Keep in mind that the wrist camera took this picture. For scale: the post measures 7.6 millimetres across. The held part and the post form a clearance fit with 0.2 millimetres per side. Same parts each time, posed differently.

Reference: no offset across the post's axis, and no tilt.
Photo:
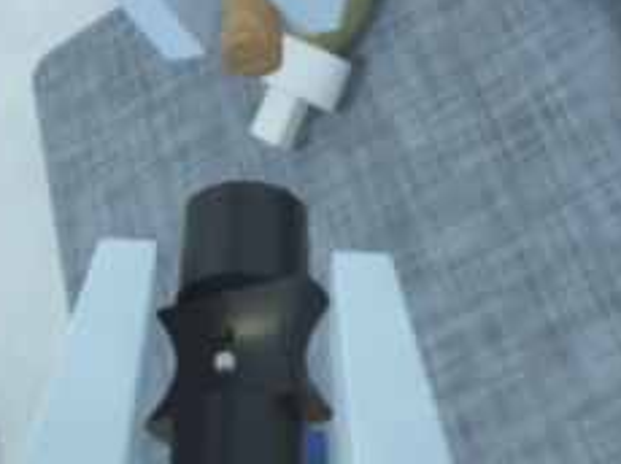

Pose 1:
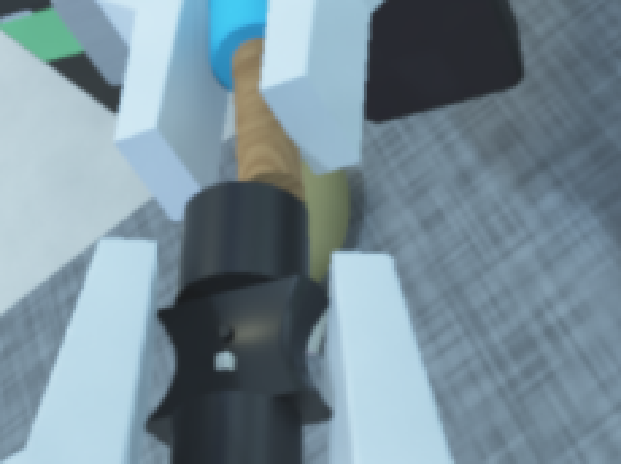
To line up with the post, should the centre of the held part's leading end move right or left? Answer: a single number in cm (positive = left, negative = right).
-0.30
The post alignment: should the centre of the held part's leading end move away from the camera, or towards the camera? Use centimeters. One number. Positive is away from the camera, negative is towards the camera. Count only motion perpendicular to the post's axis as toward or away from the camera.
+0.32
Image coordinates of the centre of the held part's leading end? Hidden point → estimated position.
(246, 214)
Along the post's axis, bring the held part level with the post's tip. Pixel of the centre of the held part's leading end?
(244, 177)

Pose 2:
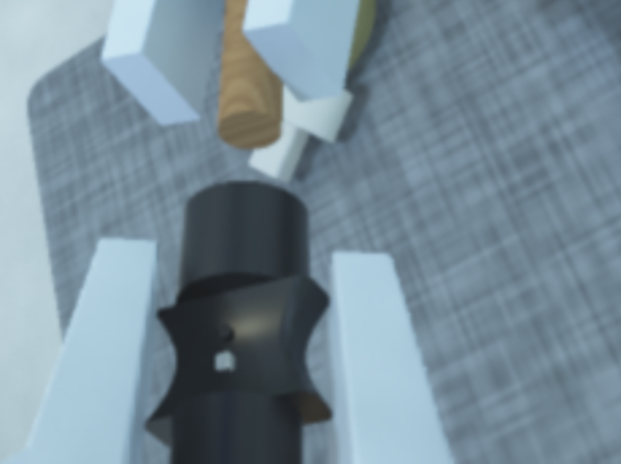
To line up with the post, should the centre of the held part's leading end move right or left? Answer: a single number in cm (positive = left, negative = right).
0.00
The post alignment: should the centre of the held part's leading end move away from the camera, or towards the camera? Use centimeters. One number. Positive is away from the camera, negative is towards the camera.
0.00
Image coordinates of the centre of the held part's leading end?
(246, 214)
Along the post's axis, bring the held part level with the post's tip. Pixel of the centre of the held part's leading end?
(249, 130)

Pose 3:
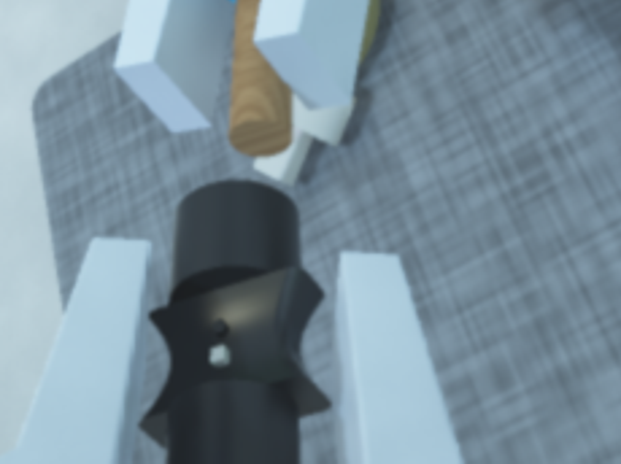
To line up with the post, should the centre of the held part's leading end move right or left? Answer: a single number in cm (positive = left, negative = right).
-0.23
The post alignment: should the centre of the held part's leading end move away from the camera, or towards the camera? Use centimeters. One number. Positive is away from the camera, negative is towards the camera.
+0.21
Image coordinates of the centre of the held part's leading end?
(237, 217)
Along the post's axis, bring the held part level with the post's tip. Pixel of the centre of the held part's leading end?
(241, 127)
